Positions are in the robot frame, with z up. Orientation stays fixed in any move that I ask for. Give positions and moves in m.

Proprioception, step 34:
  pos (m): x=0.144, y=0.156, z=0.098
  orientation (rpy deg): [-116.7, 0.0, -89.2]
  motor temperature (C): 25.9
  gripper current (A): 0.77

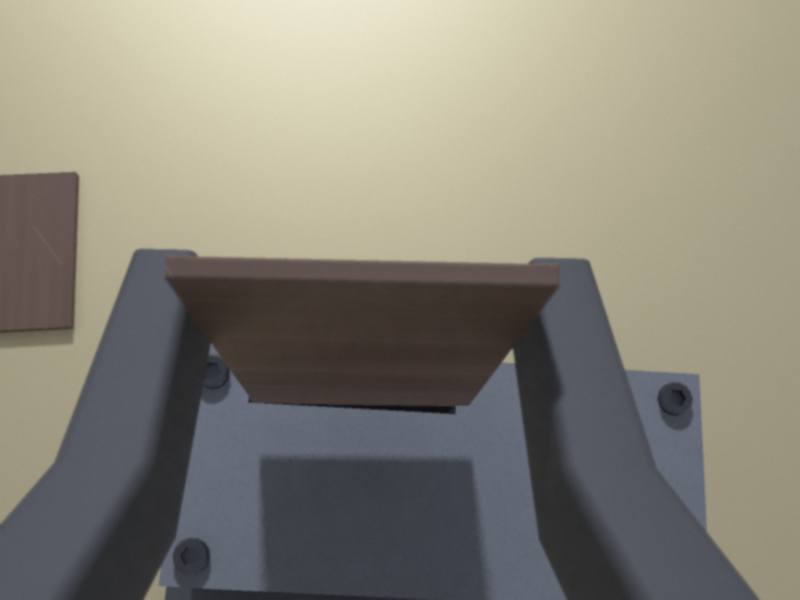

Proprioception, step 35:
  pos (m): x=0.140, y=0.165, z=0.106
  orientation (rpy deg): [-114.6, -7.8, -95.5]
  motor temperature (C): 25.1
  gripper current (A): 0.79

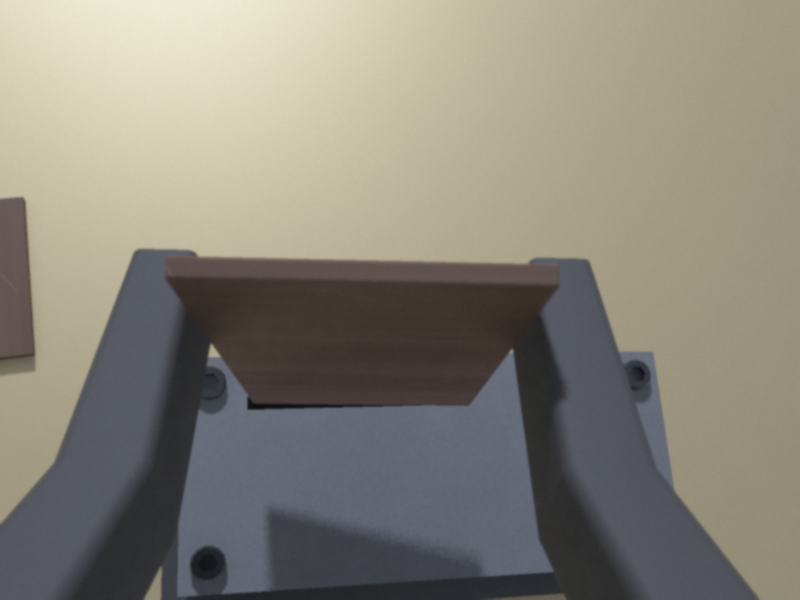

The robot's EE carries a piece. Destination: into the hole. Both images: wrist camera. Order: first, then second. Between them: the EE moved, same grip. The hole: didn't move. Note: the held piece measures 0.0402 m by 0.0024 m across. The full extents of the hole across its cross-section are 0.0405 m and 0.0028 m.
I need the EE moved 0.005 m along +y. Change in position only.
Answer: x=0.000, y=0.005, z=0.000
